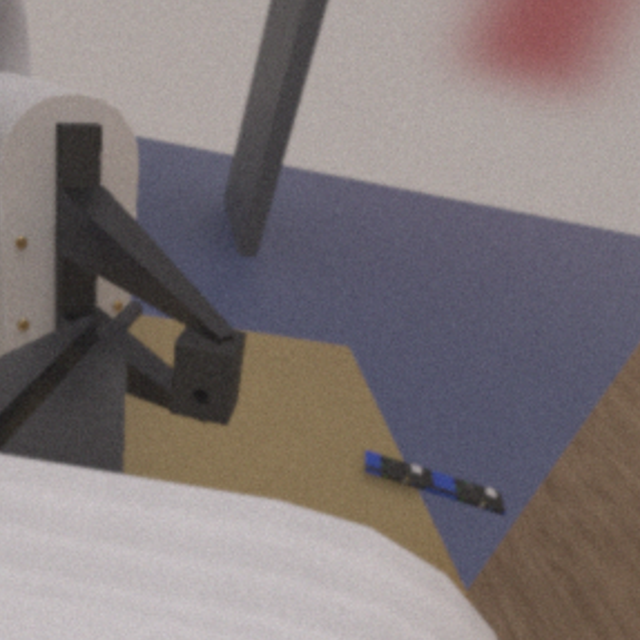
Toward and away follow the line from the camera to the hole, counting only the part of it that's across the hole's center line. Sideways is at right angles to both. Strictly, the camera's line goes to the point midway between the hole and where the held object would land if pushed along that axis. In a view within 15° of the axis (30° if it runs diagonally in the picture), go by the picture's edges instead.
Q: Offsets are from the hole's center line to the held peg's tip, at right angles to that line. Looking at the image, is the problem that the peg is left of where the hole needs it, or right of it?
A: It's left of it.
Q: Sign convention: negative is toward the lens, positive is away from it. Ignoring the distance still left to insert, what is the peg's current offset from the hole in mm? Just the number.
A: -11
